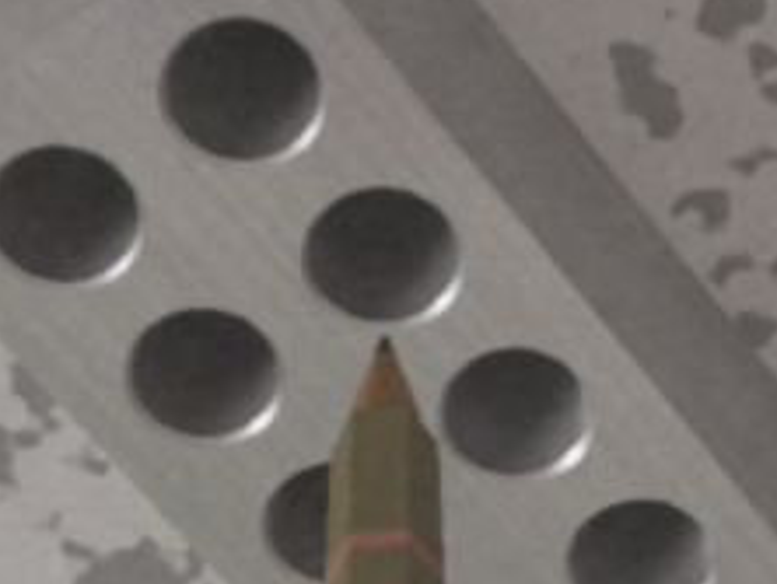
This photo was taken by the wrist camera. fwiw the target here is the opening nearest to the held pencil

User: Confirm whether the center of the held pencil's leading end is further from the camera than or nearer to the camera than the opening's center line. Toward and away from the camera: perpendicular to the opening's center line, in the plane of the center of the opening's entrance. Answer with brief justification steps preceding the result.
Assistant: Leading end at (384, 339), opening at (383, 259)
Gap along the axis ≈ 18.2 mm
Pushed straight in, it lands at (384, 244)
Its miss has a component of 15.6 px nearer to the camera
Scale that way ≈ 8.44 px/mm
Offset = 15.6 / 8.44 = 1.8 mm
Answer: Nearer
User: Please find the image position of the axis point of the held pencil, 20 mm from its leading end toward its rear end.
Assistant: (384, 465)
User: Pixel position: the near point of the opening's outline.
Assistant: (383, 191)
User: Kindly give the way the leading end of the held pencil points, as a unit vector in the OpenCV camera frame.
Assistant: [0.00, -0.32, 0.95]
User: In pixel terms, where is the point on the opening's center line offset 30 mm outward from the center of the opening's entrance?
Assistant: (382, 427)
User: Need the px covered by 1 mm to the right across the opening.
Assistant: 9.5
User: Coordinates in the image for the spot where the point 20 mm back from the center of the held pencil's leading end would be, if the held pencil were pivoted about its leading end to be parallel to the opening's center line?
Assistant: (384, 464)
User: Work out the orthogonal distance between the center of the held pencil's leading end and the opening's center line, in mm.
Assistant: 1.9
